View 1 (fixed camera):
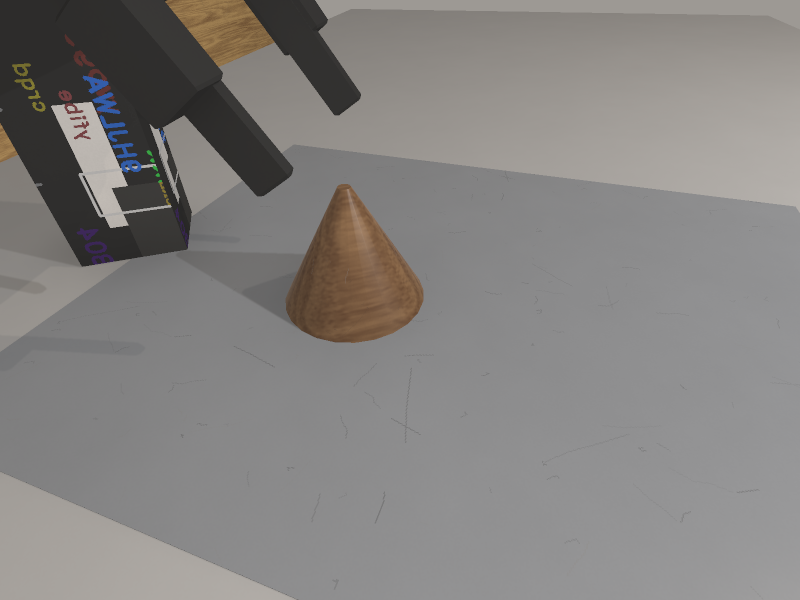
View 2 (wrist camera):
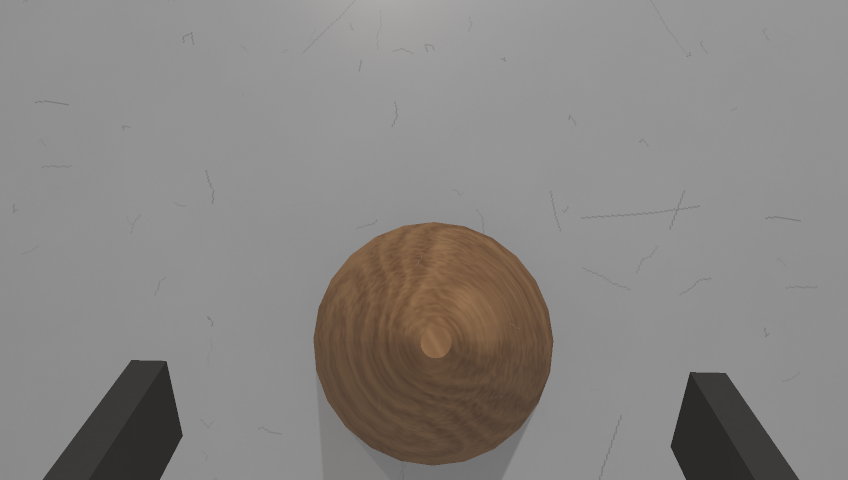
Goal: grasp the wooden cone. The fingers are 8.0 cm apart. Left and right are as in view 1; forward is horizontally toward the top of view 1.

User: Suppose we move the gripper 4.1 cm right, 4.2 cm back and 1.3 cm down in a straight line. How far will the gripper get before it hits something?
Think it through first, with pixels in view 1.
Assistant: Path of the gripper's tip: [319, 139] to [423, 216]
Height above the table: 7.8 cm to 6.6 cm
Nothing is in the way.
Answer: All the way
